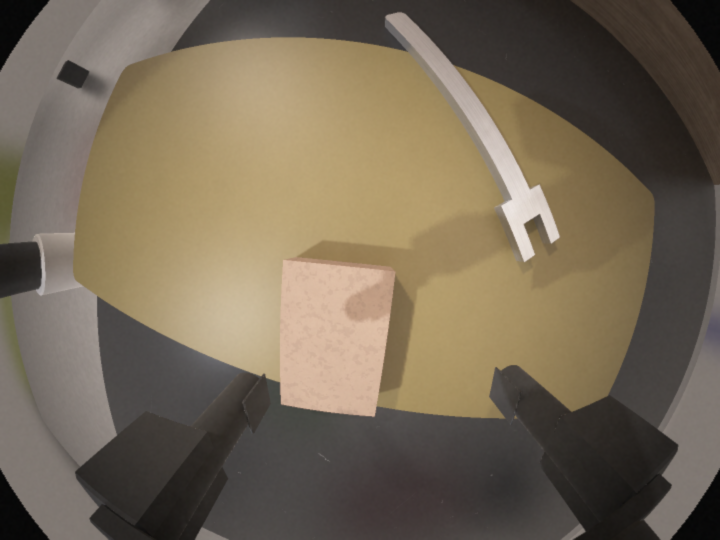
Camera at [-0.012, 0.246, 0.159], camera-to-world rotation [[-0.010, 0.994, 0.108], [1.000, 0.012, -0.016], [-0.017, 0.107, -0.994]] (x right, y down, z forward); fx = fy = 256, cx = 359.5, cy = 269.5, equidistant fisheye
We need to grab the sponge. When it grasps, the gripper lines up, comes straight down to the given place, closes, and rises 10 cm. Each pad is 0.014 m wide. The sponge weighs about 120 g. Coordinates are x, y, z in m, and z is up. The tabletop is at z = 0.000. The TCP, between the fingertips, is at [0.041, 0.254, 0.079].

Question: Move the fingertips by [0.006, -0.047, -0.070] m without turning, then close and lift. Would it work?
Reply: No.

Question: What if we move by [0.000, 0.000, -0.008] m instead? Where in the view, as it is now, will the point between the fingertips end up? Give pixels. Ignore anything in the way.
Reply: [381, 381]

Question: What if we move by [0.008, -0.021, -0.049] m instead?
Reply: [337, 355]
